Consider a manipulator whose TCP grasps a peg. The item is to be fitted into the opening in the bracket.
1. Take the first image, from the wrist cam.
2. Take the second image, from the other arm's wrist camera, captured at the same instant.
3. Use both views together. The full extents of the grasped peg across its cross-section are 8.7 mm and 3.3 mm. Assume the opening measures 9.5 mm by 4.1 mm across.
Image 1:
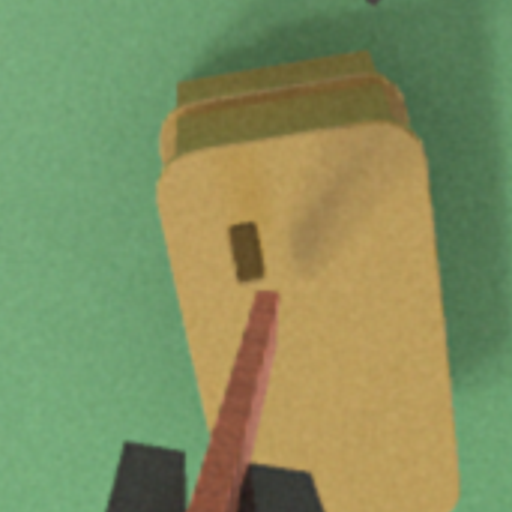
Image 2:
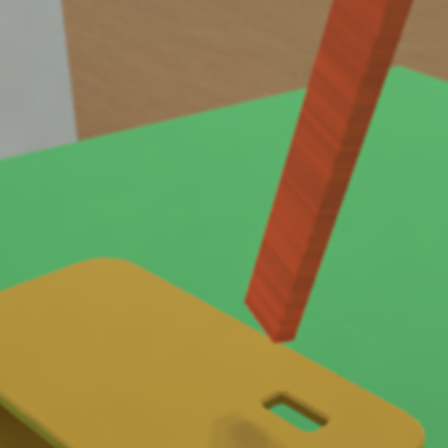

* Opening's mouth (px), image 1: (247, 253)
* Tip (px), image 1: (265, 321)
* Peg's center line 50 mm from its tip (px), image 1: (225, 473)
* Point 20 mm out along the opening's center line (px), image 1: (253, 330)
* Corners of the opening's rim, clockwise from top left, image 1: (227, 227), (256, 222), (266, 279), (238, 284)
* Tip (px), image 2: (268, 320)
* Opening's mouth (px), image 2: (294, 410)
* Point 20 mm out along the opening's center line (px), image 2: (296, 275)
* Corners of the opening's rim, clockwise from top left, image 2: (259, 402), (281, 390), (330, 419), (308, 432)
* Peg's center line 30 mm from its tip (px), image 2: (338, 104)
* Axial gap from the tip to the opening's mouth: 12.9 mm
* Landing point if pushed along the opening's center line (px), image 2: (269, 404)
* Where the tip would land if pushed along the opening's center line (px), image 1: (261, 273)
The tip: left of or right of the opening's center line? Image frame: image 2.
Left
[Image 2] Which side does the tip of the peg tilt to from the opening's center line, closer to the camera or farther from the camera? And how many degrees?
Farther, 8.5°
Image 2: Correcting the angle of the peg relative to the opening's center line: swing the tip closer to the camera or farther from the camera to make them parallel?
Closer
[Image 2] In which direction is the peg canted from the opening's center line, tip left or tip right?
Left
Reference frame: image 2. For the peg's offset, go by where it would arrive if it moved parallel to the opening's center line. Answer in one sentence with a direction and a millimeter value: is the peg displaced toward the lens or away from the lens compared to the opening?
It is displaced 1.6 mm away from the lens.
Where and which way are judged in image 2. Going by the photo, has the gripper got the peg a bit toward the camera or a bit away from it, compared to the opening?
A bit away from the camera, 1.6 mm.
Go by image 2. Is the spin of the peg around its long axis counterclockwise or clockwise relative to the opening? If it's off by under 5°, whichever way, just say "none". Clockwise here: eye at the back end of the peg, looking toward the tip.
Clockwise
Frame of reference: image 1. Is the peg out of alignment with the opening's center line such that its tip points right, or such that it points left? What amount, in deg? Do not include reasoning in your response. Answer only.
Right, 6.3°
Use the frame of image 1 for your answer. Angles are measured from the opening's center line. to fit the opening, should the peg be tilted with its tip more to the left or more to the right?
left
